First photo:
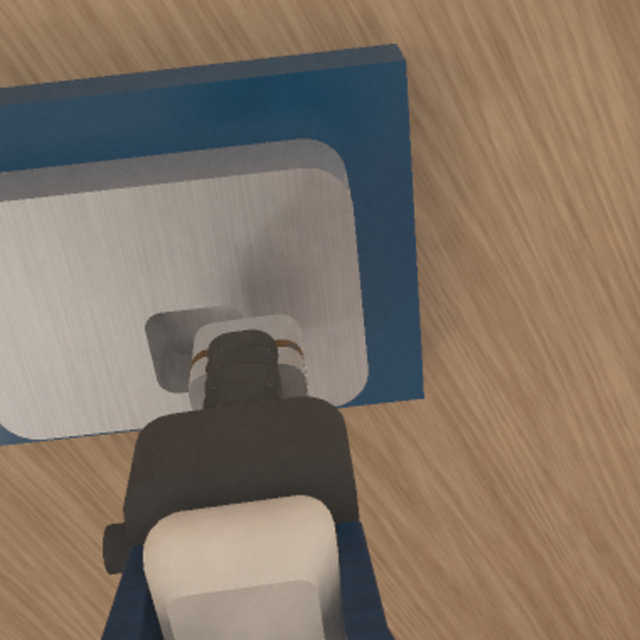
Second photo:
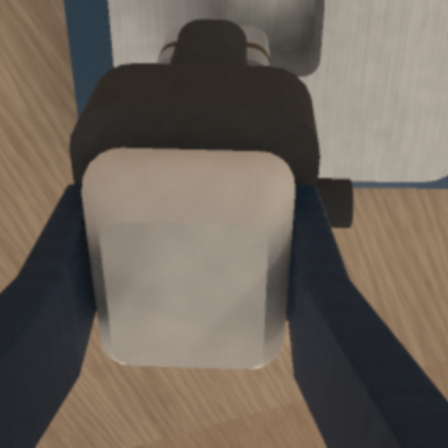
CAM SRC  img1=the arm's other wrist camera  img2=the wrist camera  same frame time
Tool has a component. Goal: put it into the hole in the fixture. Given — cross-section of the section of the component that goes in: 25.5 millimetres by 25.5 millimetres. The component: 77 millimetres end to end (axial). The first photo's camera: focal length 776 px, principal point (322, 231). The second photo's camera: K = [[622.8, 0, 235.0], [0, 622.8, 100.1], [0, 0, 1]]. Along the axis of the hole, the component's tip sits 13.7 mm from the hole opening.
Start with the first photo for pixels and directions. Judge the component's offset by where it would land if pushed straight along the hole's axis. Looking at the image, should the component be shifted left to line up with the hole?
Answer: Yes

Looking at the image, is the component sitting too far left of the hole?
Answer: No

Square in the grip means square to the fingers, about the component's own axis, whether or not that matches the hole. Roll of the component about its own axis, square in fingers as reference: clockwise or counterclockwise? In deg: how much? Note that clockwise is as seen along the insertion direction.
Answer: 0.0 degrees

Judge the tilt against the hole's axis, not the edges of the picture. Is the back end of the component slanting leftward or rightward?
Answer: It slants rightward.

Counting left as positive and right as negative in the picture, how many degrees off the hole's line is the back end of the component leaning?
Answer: -2.0°

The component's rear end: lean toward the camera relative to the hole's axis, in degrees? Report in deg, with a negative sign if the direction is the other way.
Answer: 0.4

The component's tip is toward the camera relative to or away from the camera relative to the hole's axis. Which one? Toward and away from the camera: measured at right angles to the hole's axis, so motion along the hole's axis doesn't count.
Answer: Toward
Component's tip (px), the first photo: (252, 359)
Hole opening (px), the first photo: (199, 350)
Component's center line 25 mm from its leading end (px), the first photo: (252, 427)
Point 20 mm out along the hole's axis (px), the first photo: (192, 398)
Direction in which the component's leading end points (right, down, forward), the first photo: [-0.08, -0.44, 0.90]
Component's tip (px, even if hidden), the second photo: (217, 70)
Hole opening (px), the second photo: (274, 33)
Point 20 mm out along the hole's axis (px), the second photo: (279, 64)
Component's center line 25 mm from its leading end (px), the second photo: (210, 119)
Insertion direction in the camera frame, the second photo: [0.00, -0.47, 0.88]
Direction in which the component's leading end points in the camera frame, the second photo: [0.03, -0.47, 0.88]
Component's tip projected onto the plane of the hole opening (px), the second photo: (218, 49)
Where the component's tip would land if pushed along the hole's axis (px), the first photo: (253, 329)

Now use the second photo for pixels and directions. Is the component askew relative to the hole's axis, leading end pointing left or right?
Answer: Right

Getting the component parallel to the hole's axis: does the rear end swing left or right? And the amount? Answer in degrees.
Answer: Right, 2.0 degrees
